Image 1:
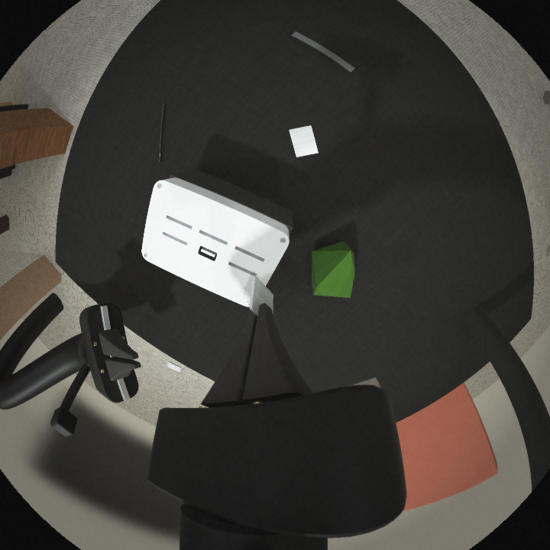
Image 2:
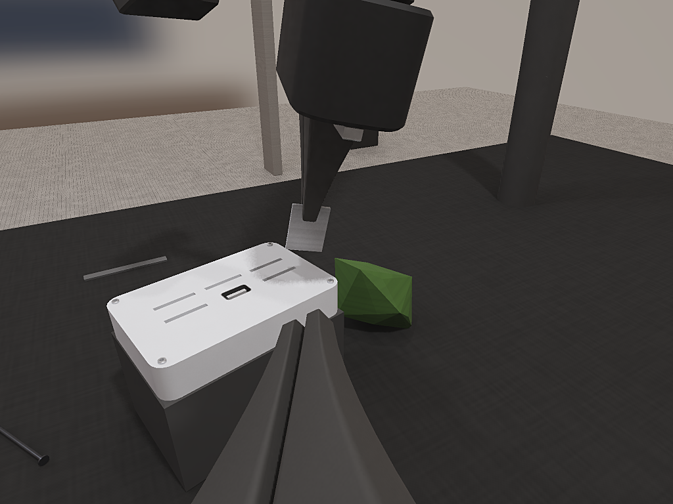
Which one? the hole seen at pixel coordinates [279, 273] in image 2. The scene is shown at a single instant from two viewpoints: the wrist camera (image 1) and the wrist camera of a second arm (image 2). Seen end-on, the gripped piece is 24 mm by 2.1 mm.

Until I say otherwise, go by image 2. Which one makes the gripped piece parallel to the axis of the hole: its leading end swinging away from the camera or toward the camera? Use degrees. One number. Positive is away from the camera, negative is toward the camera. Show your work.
Leading end at (303, 249)
20 mm back along its center line: (308, 222)
If it were straight, that would be at (302, 222)
The difference has a component of 0.5 px toward the camera
At about 0.66 px/mm, that's 0.5 / 0.66 = 0.8 mm
Its tail end leans asin(0.8 / 20) = 2° that way, so its leading end points away from the camera
Final answer: -2
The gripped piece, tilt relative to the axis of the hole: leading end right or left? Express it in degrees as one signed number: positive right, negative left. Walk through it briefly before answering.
Leading end at (303, 249)
20 mm back along its center line: (308, 222)
If it were straight, that would be at (302, 222)
The difference has a component of 6.1 px right
At about 1.58 px/mm, that's 6.1 / 1.58 = 3.9 mm
Its tail end leans asin(3.9 / 20) = 11° that way, so its leading end points left
Final answer: -11
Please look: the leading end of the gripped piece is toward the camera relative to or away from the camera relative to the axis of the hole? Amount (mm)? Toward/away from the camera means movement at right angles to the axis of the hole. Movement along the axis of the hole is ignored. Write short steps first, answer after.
Image 2: leading end at (303, 249), hole at (279, 273)
Image 1: leading end at (263, 285), hole at (242, 269)
Let g be the gap along the axis, d the offset away from image 2's camera, and s the offset to the right in image 2
s ≈ 16.3 mm
In image 2 it looks 14.4 mm out along the axis: 0.86 g + 0.52 d - 0.02 s = 14.4
In image 1 it looks 5.6 mm out along the axis: 0.51 g - 0.69 d + 0.52 s = 5.6
Solving: g = 10.1 mm, d = 11.6 mm
Final answer: 11.6 mm away
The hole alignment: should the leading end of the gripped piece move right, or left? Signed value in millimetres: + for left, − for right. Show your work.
Leading end at (303, 249), hole at (279, 273)
Gap along the axis ≈ 10.1 mm
Pushed straight in, it lands at (304, 263)
Its miss has a component of 25.1 px right
Scale that way ≈ 1.54 px/mm
Offset = 25.1 / 1.54 = 16.3 mm
Final answer: 16.3
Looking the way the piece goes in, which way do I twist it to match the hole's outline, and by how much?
Counterclockwise, 31°
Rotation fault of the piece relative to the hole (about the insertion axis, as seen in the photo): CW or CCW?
CW
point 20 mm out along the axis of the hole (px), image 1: (237, 282)
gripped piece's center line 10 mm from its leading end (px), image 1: (263, 295)
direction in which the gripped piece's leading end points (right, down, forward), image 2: [-0.19, 0.85, 0.48]
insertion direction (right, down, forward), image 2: [0.00, 0.88, 0.48]
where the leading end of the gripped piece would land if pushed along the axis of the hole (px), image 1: (264, 279)
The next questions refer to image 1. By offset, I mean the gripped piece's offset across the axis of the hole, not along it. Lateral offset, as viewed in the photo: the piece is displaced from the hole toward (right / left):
Right
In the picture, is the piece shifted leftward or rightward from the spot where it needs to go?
It's shifted rightward.
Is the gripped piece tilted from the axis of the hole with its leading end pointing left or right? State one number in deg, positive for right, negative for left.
-6
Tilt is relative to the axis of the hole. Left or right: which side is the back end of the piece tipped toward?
Right
